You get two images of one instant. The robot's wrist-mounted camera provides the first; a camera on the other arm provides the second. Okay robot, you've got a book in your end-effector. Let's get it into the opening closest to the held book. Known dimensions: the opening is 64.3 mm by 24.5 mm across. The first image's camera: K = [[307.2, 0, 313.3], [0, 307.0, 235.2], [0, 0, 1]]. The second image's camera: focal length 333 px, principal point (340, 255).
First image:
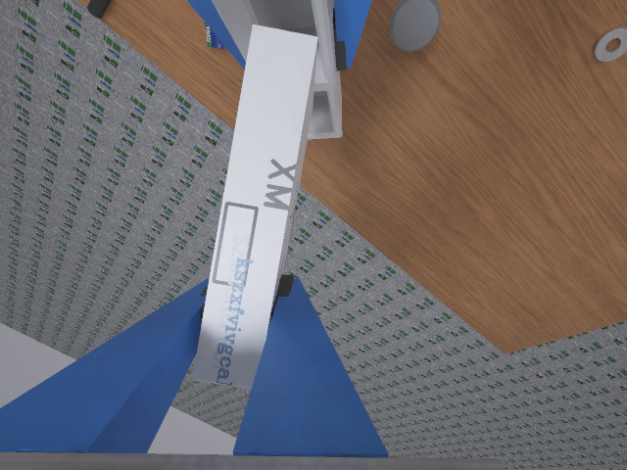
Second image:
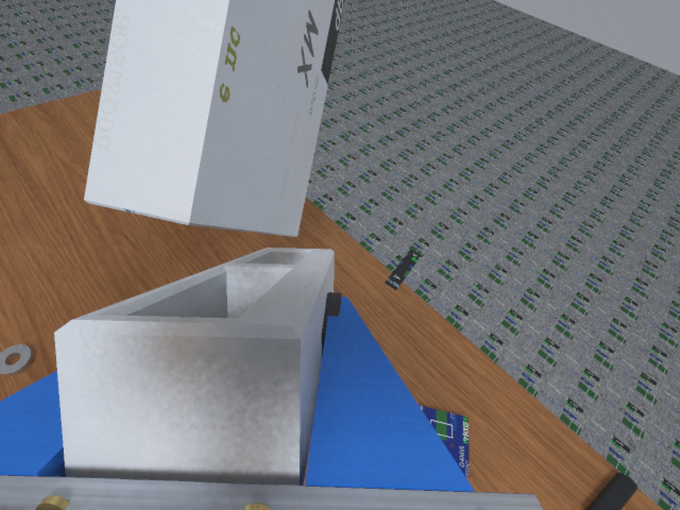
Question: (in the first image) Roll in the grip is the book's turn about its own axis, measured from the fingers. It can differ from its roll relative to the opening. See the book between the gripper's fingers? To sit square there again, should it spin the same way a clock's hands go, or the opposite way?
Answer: It should spin the opposite way to a clock's hands, by 3°.

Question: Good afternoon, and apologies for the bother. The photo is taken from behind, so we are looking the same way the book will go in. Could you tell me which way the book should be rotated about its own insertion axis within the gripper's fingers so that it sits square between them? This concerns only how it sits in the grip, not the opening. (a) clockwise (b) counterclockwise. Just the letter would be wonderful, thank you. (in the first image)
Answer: b

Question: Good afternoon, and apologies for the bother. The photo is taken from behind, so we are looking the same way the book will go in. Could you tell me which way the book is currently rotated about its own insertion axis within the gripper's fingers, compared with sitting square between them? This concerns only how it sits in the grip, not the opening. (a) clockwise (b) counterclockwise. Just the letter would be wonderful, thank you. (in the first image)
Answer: a

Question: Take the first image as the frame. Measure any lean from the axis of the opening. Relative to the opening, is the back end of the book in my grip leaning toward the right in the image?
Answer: No

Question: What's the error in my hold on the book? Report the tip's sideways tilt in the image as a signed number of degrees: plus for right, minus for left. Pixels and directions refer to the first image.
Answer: 10°

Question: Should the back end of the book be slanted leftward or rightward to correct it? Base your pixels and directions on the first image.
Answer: It should be slanted rightward.

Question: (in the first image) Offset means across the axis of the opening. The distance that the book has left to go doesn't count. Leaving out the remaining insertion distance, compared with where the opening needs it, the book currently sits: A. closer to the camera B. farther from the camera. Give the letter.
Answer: A

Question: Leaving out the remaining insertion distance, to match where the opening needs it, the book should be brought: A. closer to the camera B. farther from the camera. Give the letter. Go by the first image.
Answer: B

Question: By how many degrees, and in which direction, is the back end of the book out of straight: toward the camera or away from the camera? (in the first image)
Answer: 5°, away from the camera

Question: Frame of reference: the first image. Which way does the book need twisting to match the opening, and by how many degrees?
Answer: Counterclockwise, 10°

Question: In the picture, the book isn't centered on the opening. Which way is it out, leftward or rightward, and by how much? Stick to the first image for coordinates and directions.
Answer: Leftward, 1.1 mm
